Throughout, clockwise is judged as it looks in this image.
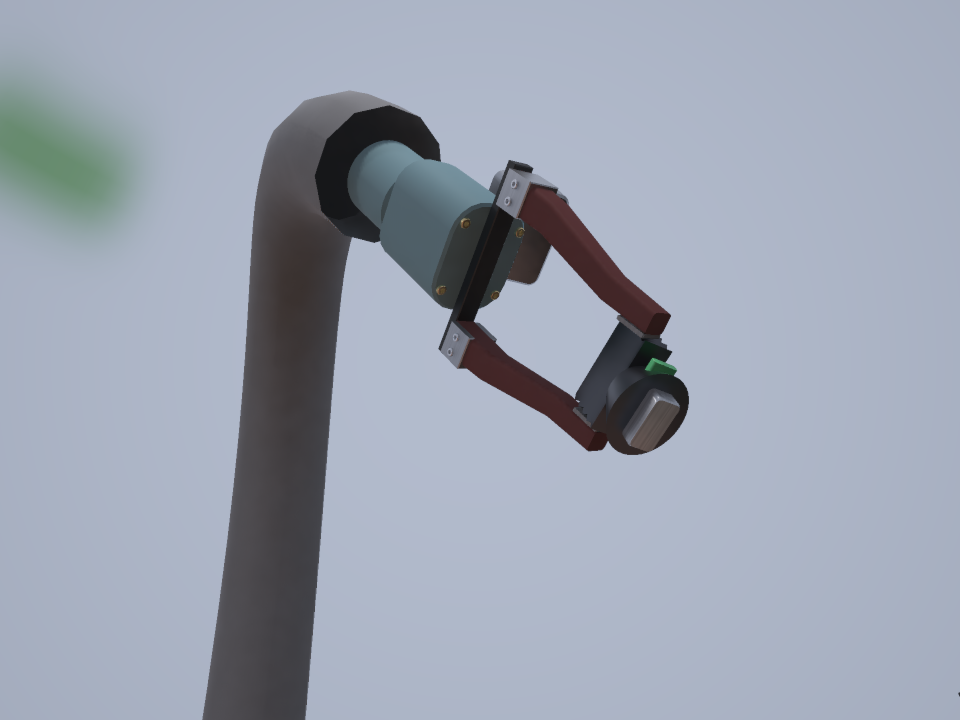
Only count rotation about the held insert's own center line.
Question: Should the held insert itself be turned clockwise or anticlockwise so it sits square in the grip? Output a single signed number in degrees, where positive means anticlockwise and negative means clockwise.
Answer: +6
